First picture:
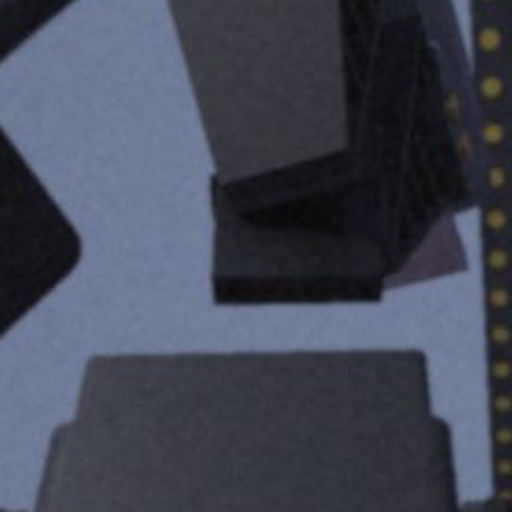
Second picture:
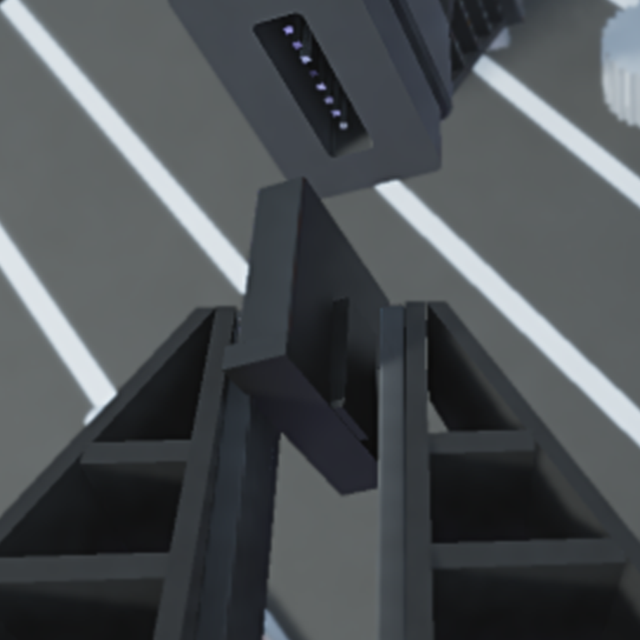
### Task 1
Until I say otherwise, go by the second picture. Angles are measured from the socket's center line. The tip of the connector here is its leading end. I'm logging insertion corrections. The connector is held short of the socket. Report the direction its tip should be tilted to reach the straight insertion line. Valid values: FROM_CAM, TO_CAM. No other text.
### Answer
TO_CAM
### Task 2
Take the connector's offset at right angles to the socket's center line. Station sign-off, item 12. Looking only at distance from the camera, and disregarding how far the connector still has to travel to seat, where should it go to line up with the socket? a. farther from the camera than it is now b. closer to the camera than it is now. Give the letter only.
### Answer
b
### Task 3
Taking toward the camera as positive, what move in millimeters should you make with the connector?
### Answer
2.4 mm
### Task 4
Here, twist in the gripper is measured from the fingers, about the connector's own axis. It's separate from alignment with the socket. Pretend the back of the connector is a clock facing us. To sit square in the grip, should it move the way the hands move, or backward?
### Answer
It should move the way the hands move, 20°.
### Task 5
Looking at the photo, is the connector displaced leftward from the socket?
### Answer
No
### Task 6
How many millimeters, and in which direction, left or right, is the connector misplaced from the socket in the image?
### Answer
2.1 mm, right
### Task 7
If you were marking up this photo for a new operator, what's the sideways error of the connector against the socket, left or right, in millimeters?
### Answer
Right, 2.1 mm
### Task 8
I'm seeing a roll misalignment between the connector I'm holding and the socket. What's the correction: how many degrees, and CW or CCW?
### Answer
2° CW
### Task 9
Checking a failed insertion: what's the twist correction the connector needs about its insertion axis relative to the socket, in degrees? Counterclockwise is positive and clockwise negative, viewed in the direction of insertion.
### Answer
-2°
